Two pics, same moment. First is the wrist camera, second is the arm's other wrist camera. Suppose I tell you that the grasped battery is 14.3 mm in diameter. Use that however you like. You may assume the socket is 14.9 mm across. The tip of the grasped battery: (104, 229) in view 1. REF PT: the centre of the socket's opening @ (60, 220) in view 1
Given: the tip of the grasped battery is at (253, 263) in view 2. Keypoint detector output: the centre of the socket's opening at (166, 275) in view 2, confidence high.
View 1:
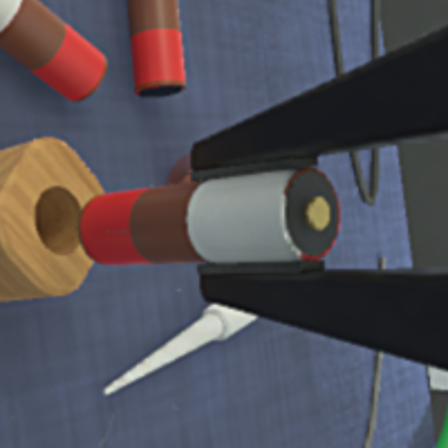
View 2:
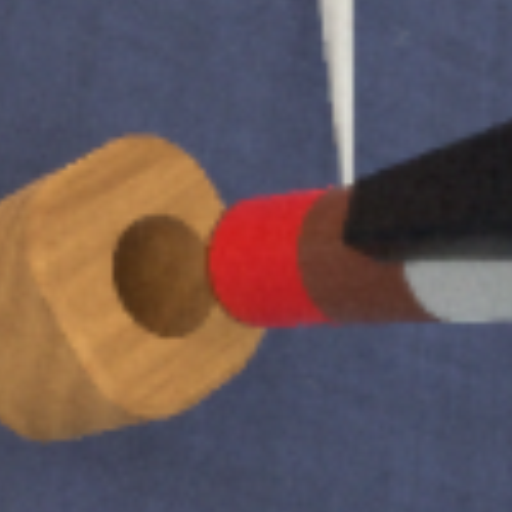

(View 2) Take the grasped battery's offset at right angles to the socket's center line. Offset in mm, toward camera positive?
-2.8 mm
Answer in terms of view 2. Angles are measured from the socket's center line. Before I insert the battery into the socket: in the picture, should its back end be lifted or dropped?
Lifted
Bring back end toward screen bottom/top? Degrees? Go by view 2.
Toward screen top, 9.2°
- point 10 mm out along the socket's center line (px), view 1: (94, 214)
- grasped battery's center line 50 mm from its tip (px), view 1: (313, 213)
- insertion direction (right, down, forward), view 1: [-0.68, 0.08, 0.73]
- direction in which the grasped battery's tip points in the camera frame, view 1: [-0.58, 0.00, 0.82]
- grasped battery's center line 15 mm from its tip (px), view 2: (345, 255)
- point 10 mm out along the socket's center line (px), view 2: (215, 257)
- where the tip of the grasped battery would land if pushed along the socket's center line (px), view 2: (190, 285)
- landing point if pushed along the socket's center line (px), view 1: (61, 237)
